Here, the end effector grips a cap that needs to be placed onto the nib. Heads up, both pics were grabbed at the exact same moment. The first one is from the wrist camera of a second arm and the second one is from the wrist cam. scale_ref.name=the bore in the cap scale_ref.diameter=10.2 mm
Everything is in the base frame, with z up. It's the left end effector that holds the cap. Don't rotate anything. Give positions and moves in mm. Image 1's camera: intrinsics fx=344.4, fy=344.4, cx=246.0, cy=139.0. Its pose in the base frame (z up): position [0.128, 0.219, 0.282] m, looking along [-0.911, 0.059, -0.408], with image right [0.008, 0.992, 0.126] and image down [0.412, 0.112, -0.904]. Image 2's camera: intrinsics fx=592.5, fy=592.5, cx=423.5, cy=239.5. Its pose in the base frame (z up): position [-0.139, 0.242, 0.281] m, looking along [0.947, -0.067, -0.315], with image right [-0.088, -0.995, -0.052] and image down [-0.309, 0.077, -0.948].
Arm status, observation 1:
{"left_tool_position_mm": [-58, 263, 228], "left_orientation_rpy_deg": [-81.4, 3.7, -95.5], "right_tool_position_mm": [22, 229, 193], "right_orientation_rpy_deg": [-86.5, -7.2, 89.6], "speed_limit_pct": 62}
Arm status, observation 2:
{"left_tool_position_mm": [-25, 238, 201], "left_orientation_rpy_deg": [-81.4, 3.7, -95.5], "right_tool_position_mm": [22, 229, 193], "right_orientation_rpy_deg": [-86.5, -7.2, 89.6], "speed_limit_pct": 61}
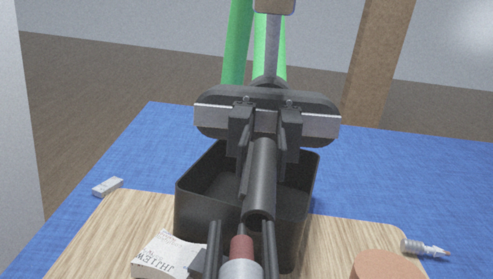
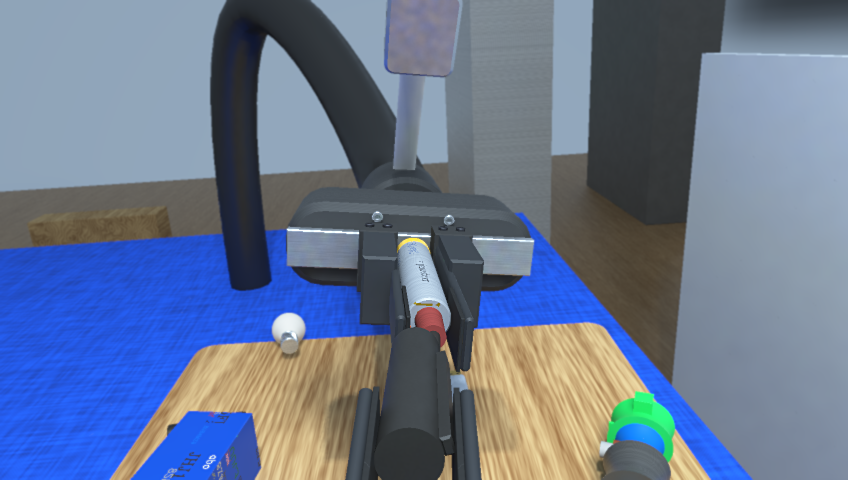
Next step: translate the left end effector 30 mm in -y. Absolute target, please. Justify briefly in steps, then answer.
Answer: Now at [-25, 238, 201]
Move by [0, -30, 0]
x: -25 + 0 = -25
y: 238 - 30 = 208
z: 201 + 0 = 201
Final answer: [-25, 208, 201]
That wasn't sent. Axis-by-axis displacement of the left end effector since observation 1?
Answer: [33, -25, -27]
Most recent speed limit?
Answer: 61%
